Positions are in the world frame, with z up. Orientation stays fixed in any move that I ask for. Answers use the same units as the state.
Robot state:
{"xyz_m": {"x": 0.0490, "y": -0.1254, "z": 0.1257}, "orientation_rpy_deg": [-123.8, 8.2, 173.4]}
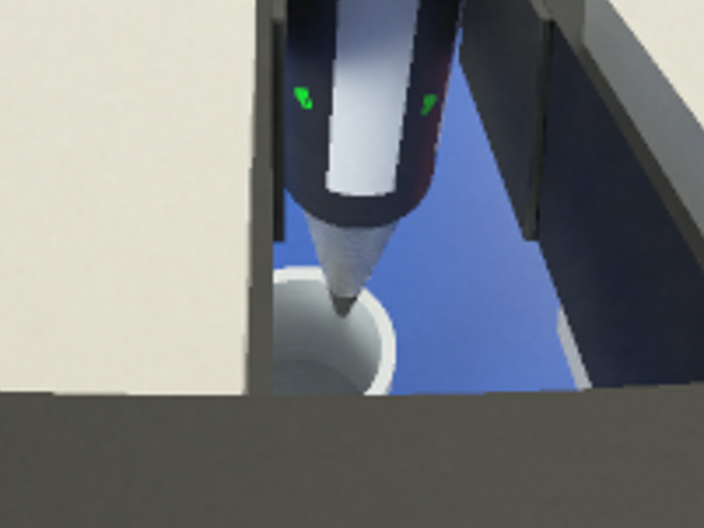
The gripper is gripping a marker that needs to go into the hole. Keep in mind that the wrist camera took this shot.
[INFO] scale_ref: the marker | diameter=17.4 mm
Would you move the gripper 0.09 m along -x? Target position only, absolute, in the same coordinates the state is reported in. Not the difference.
{"x": -0.0410, "y": -0.1254, "z": 0.1257}
